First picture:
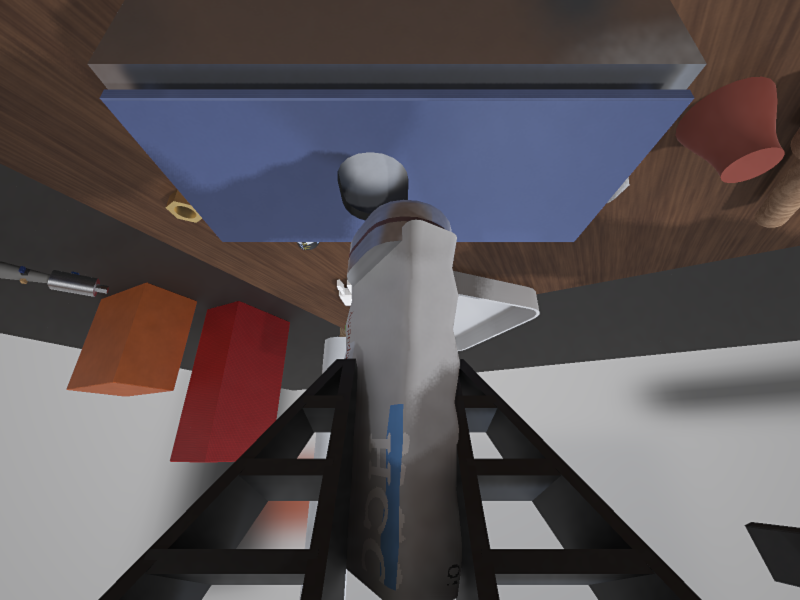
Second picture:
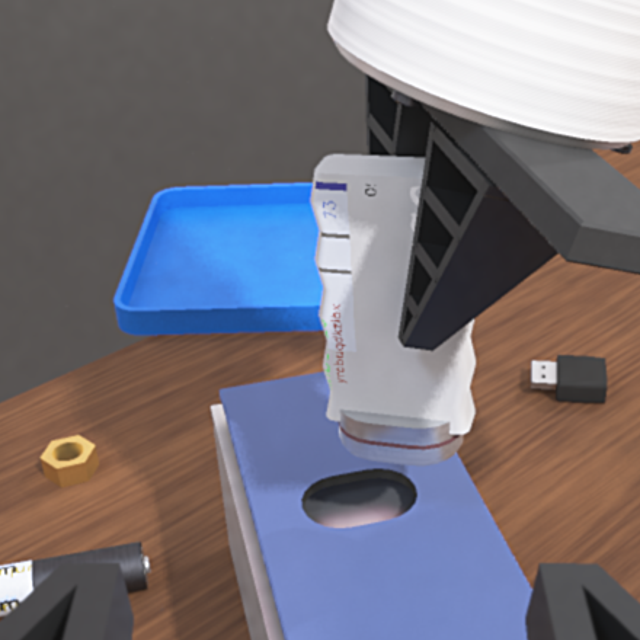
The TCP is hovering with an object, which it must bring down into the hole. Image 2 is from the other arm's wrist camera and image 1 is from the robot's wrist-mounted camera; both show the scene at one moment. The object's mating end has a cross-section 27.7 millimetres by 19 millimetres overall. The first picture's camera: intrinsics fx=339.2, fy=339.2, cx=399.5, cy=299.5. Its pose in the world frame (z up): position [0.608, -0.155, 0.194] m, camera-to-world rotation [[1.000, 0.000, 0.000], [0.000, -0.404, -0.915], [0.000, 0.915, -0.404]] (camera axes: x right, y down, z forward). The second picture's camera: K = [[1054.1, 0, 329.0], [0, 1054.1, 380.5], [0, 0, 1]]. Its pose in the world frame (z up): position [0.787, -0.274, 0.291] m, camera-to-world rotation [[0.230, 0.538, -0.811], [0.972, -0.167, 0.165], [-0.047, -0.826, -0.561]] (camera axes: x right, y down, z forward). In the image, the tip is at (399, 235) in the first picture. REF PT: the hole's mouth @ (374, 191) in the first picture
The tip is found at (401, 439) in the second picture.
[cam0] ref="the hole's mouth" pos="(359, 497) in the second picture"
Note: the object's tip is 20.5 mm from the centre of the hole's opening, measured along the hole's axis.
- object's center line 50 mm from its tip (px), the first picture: (385, 472)
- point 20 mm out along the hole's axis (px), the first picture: (371, 252)
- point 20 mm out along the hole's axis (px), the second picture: (356, 429)
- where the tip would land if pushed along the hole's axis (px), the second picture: (401, 509)
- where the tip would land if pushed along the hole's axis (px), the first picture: (399, 169)
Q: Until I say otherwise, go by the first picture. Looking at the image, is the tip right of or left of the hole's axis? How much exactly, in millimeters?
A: right, 6.6 mm
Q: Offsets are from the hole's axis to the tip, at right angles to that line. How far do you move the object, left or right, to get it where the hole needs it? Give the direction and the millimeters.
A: 6.6 mm left
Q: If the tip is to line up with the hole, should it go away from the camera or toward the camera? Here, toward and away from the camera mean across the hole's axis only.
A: away
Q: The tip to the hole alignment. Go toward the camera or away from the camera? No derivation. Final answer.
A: away
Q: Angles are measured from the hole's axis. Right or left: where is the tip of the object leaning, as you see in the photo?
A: right
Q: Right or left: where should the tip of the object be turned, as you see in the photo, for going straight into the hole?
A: left
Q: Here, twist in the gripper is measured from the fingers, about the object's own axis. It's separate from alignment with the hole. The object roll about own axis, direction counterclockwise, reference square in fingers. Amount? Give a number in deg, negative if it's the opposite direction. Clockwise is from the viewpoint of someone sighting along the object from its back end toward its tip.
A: -30
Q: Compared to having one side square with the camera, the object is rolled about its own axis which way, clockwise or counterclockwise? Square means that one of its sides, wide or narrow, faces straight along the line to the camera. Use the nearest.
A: clockwise
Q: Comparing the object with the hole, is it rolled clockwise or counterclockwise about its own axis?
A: clockwise
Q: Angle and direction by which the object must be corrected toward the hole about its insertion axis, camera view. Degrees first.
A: 30° counterclockwise
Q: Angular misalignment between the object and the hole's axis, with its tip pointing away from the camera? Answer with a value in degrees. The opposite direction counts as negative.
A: 0
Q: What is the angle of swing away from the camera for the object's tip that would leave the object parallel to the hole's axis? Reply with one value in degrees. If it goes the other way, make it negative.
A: 0
